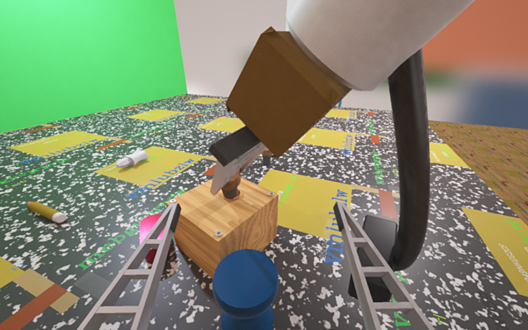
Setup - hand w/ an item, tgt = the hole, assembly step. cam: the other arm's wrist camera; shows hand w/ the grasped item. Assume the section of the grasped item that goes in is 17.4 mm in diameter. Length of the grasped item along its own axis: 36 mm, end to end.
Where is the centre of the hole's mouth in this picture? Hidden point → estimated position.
(231, 193)
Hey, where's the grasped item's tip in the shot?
(230, 192)
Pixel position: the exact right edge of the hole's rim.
(240, 192)
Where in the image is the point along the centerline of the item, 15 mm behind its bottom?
(229, 184)
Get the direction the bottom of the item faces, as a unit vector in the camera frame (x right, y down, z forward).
[-0.04, 0.64, 0.77]
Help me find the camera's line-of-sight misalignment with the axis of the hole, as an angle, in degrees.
55
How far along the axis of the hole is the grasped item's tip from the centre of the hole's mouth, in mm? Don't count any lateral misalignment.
3.1 mm
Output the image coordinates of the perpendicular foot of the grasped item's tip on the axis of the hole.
(231, 190)
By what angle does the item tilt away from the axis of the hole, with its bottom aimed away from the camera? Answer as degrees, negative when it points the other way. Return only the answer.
23
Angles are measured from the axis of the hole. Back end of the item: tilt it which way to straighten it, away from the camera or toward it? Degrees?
Away from the camera, 23°
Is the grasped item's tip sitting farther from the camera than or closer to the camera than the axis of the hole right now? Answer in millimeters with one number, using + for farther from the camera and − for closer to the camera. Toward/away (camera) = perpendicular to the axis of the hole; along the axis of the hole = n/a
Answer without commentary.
-3.9
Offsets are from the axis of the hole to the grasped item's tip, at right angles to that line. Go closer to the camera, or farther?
Farther.
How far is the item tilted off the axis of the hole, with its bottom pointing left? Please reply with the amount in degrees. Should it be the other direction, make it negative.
-2
